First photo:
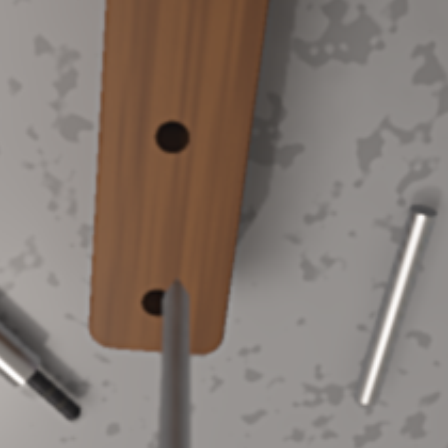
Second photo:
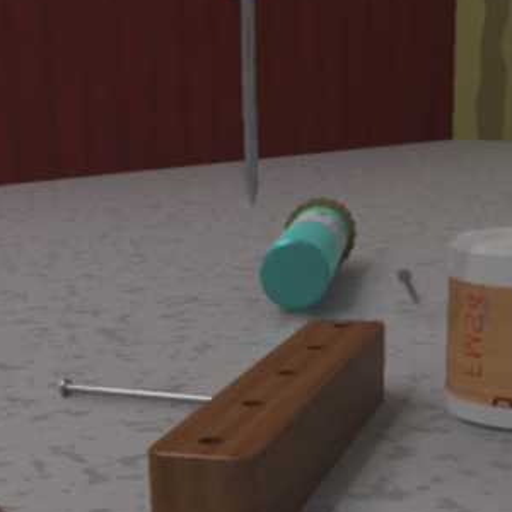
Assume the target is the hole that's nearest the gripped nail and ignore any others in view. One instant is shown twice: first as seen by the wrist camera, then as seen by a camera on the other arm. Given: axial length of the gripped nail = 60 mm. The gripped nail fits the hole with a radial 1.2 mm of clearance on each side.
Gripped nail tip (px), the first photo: (177, 279)
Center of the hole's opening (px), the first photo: (172, 137)
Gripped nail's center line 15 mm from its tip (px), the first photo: (175, 360)
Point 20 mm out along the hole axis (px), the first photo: (170, 193)
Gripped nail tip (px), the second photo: (252, 206)
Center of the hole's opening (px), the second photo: (252, 403)
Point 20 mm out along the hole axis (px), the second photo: (250, 312)
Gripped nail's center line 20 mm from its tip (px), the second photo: (249, 105)
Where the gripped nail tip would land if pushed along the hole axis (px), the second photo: (257, 403)
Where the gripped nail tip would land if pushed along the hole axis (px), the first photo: (179, 137)

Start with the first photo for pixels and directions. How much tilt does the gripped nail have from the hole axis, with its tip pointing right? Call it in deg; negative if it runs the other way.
0

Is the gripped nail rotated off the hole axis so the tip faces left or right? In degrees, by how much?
0 degrees

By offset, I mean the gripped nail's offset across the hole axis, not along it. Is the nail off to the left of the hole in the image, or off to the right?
It's off to the right.

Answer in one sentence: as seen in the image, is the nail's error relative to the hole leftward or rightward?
Its error is rightward.

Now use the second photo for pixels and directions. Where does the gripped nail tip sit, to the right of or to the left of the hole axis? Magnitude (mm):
1 mm right

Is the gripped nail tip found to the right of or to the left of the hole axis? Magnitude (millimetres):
1 mm right
